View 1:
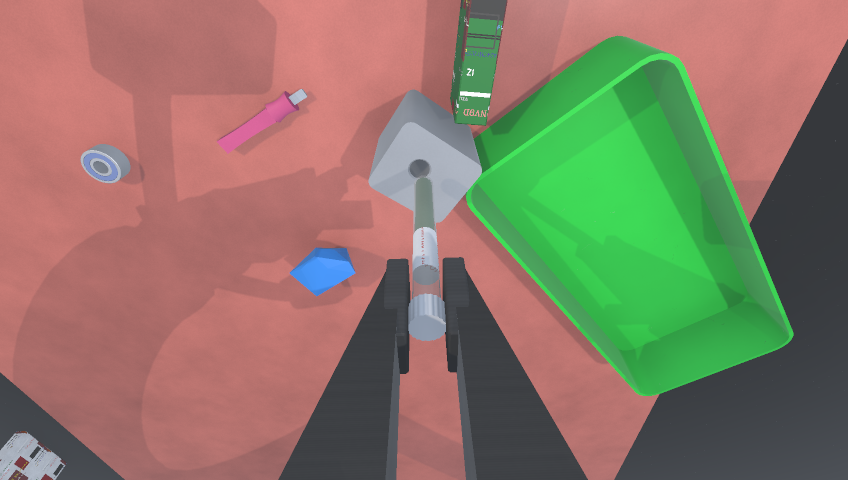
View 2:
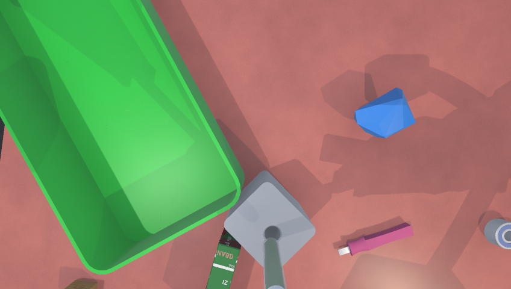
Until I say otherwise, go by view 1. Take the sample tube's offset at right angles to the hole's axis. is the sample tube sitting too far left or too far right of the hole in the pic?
too far right

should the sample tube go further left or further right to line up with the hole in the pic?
further left

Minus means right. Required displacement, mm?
1.9 mm
